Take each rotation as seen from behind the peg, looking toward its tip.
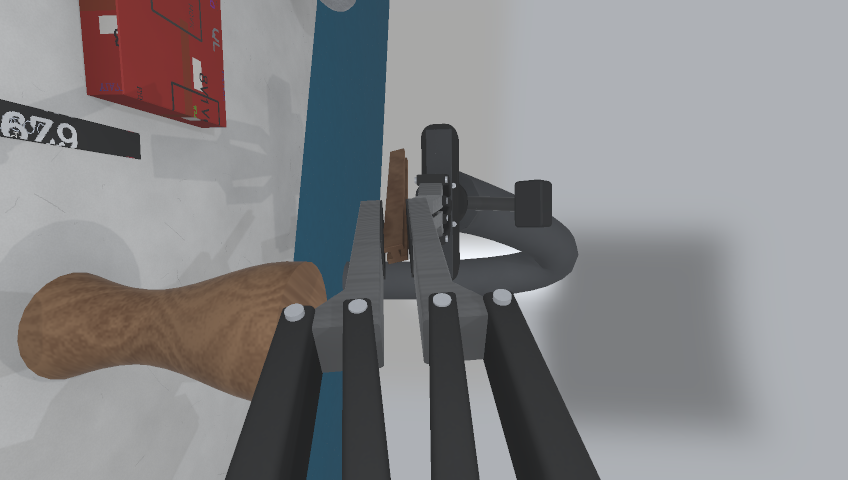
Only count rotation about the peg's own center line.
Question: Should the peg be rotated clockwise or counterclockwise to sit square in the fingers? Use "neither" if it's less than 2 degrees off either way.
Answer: Clockwise
